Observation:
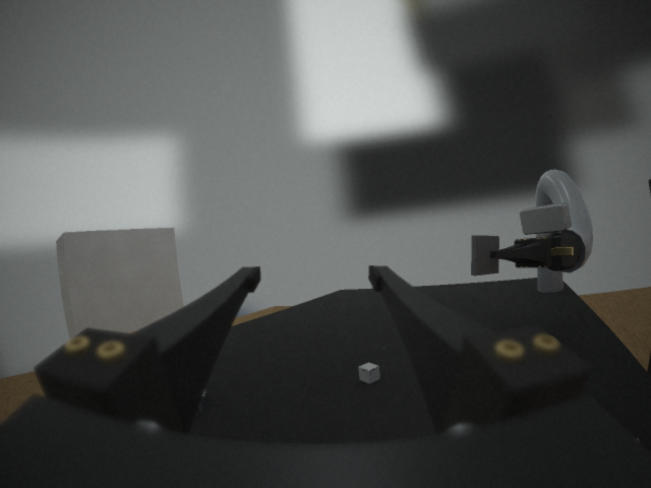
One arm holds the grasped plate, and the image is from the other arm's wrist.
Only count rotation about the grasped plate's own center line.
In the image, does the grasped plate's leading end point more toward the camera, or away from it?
toward

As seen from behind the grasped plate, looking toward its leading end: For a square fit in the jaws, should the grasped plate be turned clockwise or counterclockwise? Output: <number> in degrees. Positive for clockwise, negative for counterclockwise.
3.7
